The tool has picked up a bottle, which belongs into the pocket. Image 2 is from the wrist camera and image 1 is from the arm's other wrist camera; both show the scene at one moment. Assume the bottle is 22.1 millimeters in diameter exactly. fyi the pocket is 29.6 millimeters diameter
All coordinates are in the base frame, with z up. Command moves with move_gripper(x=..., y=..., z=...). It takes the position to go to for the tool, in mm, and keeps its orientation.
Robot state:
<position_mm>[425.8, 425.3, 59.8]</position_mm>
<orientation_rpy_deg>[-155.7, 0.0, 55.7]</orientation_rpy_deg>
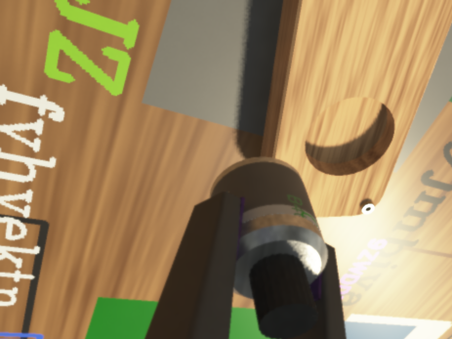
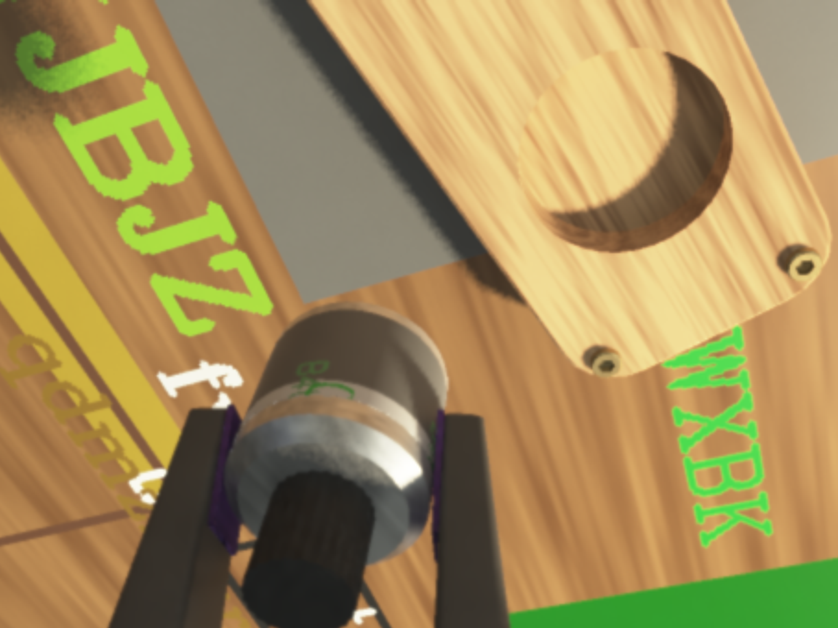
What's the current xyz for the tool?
[425.8, 425.3, 59.8]
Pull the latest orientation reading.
[-155.7, 0.0, 55.7]
